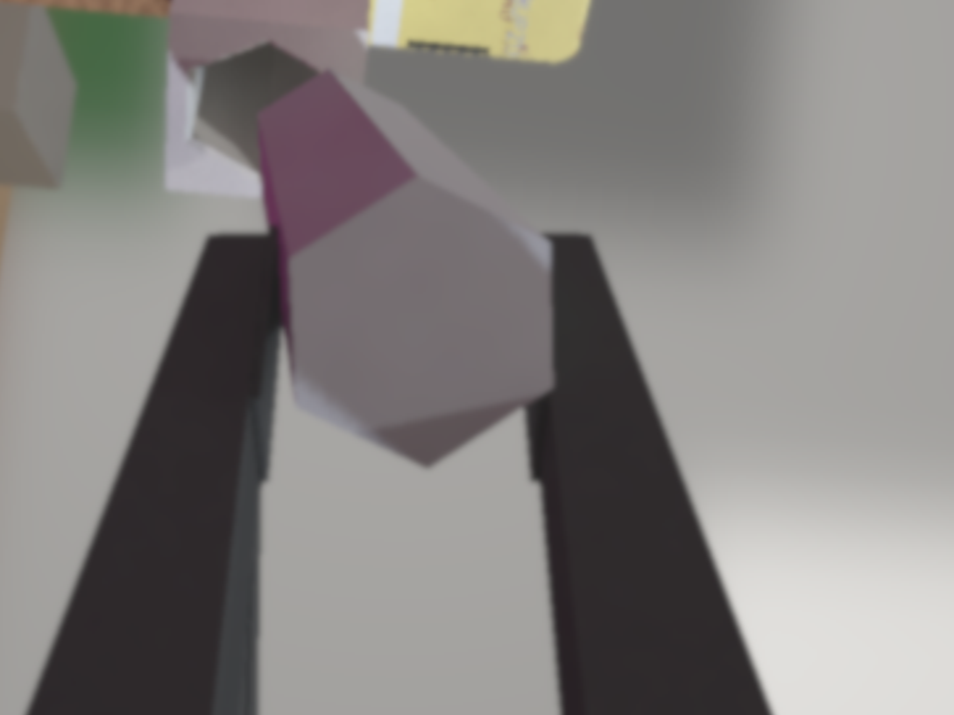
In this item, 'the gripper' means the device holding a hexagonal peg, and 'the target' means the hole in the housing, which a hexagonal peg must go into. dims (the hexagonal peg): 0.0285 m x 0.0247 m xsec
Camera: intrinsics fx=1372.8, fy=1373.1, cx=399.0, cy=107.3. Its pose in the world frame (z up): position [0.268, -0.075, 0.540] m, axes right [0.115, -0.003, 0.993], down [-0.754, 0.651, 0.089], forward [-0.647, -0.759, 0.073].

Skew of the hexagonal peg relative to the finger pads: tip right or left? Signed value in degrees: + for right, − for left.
-7

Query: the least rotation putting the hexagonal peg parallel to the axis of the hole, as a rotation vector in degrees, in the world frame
[-4, 0, 28]

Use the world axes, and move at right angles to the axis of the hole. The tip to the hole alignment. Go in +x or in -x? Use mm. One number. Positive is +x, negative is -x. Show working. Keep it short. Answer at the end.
Move right ≈ -12.5 mm, along [0.00, 0.00, 1.00]
Move away from the camera ≈ 0.1 mm, along [-0.99, 0.10, 0.00]
x: -12.5 × 0.0 + 0.1 × -0.99 = -0.1 mm
Answer: -0.1

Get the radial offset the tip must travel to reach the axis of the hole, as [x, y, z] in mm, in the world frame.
[-0.1, 0.0, -12.5]

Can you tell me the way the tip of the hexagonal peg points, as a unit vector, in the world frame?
[-0.56, -0.83, -0.07]

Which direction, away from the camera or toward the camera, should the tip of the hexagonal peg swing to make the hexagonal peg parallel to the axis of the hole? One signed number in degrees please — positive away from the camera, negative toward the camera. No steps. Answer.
-28

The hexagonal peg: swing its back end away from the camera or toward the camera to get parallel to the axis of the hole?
Away

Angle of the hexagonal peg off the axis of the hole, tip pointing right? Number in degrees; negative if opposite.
-4

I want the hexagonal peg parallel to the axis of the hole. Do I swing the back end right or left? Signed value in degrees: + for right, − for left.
-4

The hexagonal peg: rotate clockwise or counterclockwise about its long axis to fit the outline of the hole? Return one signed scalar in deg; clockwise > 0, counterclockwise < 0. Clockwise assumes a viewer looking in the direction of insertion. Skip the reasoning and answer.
7

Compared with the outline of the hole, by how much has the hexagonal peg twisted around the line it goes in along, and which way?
Anticlockwise, 7°.

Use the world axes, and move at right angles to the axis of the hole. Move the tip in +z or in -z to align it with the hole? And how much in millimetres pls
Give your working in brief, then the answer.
Move right ≈ -12.5 mm, along [0.00, 0.00, 1.00]
Move away from the camera ≈ 0.1 mm, along [-0.99, 0.10, 0.00]
z: -12.5 × 1.0 + 0.1 × 0.0 = -12.5 mm
Answer: -z, 12.5 mm
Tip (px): (332, 150)
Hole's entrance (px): (263, 113)
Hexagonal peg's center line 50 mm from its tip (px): (361, 206)
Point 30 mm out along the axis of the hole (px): (249, 221)
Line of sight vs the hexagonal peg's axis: 10°
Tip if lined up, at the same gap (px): (259, 144)
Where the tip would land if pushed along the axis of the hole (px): (333, 119)
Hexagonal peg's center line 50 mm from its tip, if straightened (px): (321, 360)
